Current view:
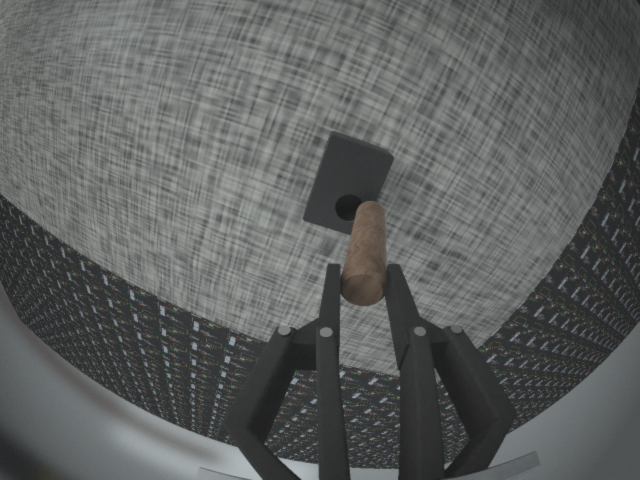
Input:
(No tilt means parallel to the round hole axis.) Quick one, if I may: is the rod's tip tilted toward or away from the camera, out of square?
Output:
Away
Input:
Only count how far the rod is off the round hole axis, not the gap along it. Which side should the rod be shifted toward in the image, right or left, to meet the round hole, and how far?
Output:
Left, 17.2 mm
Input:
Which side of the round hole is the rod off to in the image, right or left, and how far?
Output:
Right, 17.2 mm
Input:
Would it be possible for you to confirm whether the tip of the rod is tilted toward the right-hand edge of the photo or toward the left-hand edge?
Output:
It is tilted toward the right-hand edge.
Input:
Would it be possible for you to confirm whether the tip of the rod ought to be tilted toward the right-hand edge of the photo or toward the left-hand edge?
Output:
It ought to be tilted toward the left-hand edge.
